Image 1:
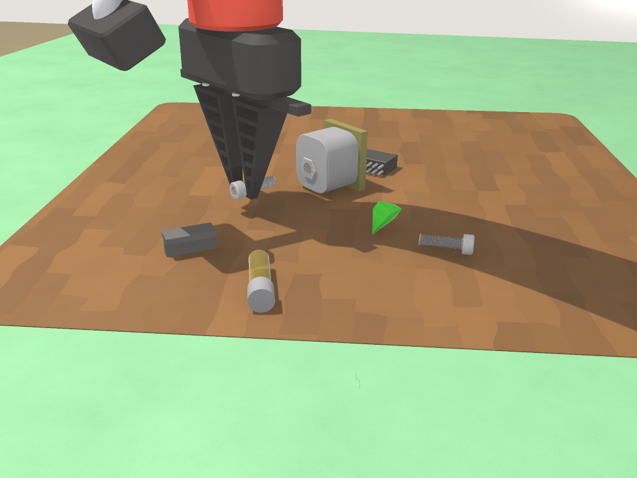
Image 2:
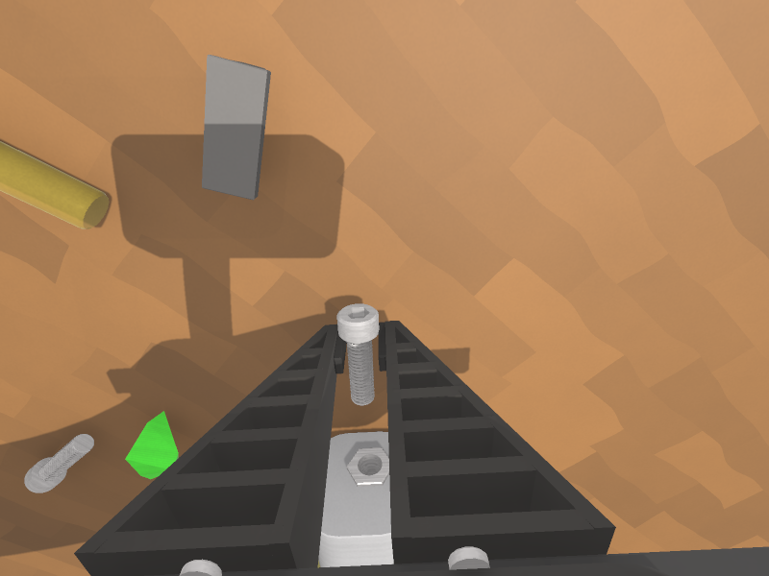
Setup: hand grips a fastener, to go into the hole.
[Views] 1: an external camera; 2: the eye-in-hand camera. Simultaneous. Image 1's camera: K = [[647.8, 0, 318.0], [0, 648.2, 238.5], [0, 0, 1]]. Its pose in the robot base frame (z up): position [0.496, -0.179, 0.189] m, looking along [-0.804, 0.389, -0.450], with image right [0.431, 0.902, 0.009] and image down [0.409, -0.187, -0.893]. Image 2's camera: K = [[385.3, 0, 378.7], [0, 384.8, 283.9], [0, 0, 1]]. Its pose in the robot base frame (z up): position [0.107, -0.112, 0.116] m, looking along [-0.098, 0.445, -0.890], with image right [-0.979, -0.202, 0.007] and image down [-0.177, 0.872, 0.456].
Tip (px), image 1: (273, 180)
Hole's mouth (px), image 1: (307, 168)
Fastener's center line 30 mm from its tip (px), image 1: (237, 190)
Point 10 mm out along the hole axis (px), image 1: (296, 171)
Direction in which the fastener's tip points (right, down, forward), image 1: [0.78, -0.28, 0.56]
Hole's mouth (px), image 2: (369, 464)
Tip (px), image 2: (362, 397)
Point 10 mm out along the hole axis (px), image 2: (367, 445)
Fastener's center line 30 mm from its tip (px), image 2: (358, 322)
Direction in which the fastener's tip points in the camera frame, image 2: [0.03, 0.89, 0.45]
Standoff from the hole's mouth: 32 mm
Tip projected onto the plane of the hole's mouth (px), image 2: (369, 461)
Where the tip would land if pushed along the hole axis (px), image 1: (307, 170)
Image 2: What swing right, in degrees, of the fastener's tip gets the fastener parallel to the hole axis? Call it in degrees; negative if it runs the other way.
2
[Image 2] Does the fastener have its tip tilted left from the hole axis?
Yes
